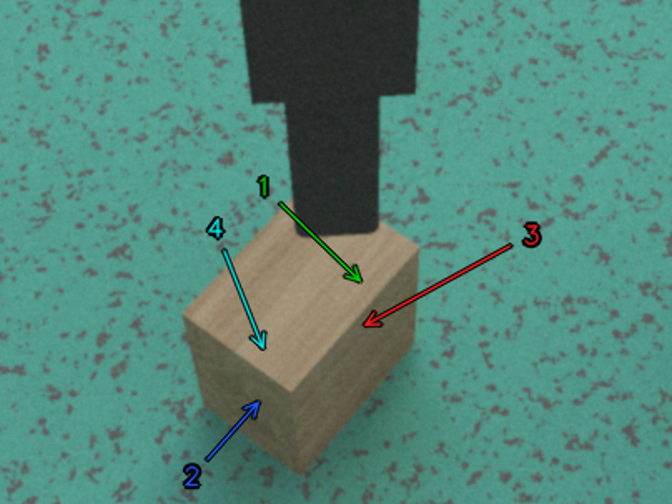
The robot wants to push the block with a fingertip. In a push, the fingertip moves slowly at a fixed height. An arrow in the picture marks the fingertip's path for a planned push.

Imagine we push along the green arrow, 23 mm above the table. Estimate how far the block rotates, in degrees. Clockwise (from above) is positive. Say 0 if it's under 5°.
33
